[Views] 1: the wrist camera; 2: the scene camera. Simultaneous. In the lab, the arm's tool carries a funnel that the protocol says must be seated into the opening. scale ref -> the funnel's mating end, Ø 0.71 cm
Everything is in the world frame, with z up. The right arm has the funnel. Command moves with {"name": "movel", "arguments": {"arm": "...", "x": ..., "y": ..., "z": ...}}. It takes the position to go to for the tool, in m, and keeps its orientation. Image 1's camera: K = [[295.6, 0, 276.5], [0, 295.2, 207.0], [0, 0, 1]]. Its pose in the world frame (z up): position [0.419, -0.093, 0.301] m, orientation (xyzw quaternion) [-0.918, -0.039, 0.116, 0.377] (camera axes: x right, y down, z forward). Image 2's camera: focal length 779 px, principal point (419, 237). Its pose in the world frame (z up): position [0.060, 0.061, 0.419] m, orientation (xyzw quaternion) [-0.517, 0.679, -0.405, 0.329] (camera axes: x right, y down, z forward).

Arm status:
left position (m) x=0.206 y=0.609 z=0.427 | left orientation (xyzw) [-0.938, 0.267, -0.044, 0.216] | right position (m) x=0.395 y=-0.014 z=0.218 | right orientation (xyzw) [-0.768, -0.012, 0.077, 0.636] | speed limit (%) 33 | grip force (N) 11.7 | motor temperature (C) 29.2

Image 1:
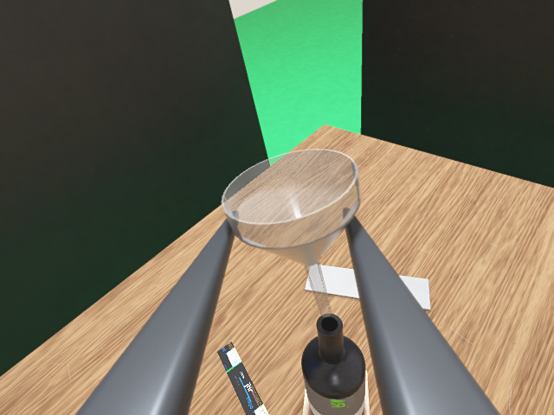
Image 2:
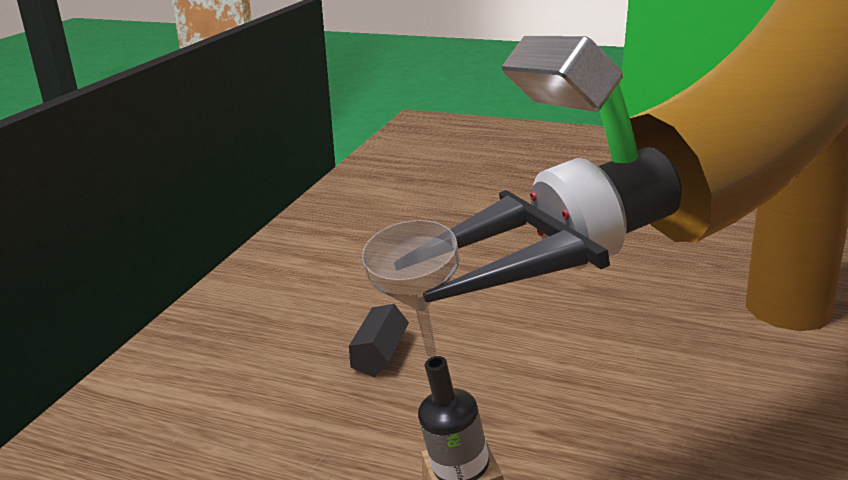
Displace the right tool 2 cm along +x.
{"name": "movel", "arguments": {"arm": "right", "x": 0.415, "y": -0.014, "z": 0.218}}
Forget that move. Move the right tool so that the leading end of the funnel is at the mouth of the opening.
{"name": "movel", "arguments": {"arm": "right", "x": 0.396, "y": -0.016, "z": 0.210}}
